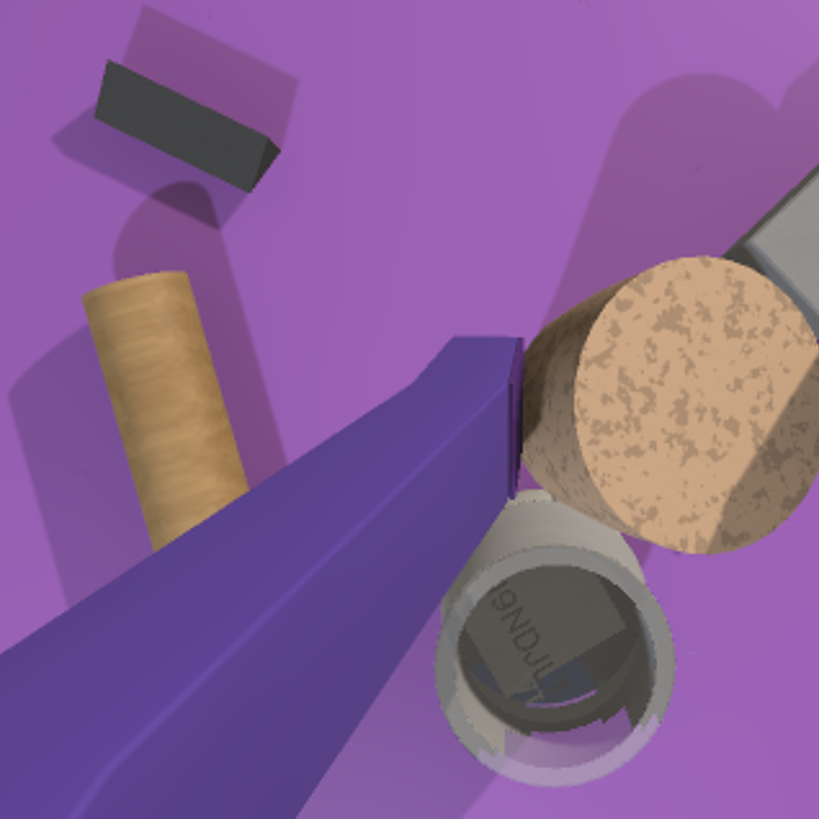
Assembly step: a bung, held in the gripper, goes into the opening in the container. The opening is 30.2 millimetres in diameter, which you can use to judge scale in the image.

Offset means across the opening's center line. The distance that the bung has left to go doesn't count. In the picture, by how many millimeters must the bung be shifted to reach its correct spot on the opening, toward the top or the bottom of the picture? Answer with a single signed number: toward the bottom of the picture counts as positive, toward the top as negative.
+39 mm

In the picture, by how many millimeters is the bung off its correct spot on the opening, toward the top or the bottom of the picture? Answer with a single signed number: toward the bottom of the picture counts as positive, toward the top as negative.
-39 mm

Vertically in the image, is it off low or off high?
High

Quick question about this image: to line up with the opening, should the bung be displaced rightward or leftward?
It should be displaced leftward.

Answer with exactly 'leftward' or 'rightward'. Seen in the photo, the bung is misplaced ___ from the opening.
rightward

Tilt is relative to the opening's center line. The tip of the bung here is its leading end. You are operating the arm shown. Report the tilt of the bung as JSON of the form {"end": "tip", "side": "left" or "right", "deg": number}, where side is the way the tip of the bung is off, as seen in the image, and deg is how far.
{"end": "tip", "side": "left", "deg": 22}

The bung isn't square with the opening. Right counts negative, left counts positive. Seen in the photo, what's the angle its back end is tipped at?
-22°

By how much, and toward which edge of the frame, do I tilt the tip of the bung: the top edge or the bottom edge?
2° toward the top edge

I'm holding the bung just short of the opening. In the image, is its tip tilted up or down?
Down
